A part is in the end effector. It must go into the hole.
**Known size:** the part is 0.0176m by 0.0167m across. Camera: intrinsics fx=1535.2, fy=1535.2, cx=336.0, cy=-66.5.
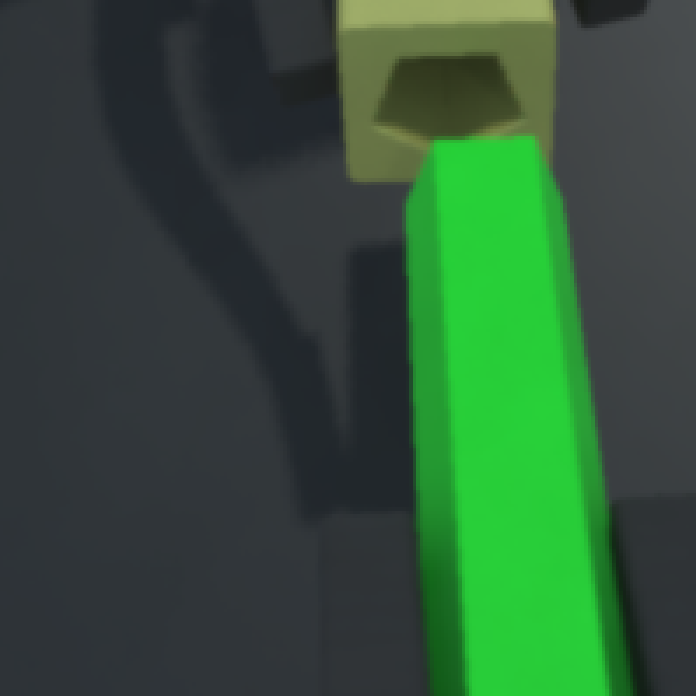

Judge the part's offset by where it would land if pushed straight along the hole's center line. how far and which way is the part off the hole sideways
3.3 mm right
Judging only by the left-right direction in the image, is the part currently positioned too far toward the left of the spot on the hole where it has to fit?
No
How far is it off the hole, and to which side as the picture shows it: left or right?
3.3 mm to the right
